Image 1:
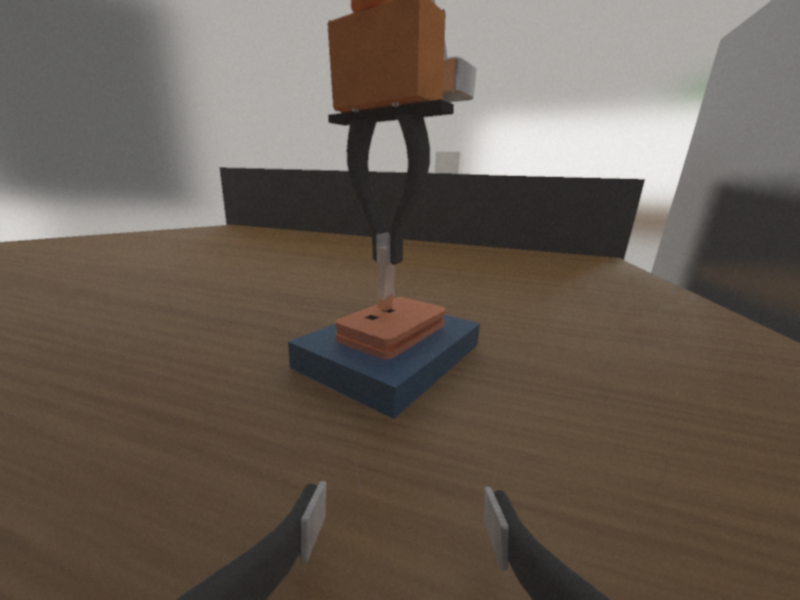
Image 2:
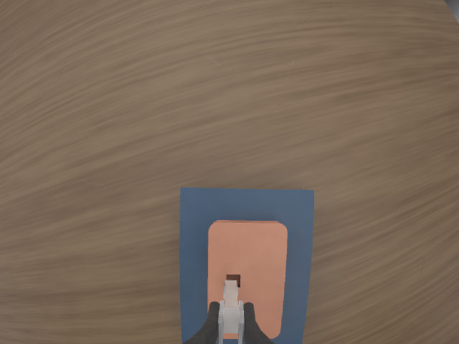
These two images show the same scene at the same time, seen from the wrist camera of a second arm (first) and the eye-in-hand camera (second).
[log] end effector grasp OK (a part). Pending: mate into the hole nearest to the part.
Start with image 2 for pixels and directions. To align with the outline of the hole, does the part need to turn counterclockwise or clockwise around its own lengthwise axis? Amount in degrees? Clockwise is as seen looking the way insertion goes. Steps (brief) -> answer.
Across its tip, its midline runs from (224,285) to (236,285)
Matched to the hole, that would run from (224,285) to (236,285)
So it's rolled about 0°
So: 0°
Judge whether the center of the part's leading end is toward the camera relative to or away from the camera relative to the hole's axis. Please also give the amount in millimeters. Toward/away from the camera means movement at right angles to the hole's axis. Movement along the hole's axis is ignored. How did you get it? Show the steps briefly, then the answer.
Image 2: tip at (230,285), hole at (233,281)
Image 1: tip at (384,308), hole at (388,310)
Let g be the gap along the axis, d the offset away from image 2's camera, and s the offset to the right in image 2
s ≈ -1.8 mm
In image 2 it looks 3.4 mm out along the axis: 0.34 g + 0.94 d + 0.01 s = 3.4
In image 1 it looks 1.6 mm out along the axis: 0.94 g - 0.27 d - 0.19 s = 1.6
Solving: g = 2.2 mm, d = 2.9 mm
So: away, 2.9 mm
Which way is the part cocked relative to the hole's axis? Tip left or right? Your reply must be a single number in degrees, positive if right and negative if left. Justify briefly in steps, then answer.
Tip at (230,285)
50 mm back along its center line: (231,318)
If it were straight, that would be at (228,319)
The difference has a component of 2.2 px right
At about 1.98 px/mm, that's 2.2 / 1.98 = 1.1 mm
Its rear end leans asin(1.1 / 50) = 1° that way, so its tip points left
So: -1
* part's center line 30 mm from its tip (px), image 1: (386,274)
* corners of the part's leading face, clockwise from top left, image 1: (377,308), (384,306), (391,308), (385,310)
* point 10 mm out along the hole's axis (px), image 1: (388,299)
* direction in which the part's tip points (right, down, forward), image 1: [-0.07, 0.95, 0.32]
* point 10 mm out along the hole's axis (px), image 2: (233,286)
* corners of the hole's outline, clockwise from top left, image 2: (226,274), (240,274), (239,287), (226,287)
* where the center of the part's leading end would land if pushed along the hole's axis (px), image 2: (230,284)
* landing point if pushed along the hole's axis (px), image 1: (384,310)
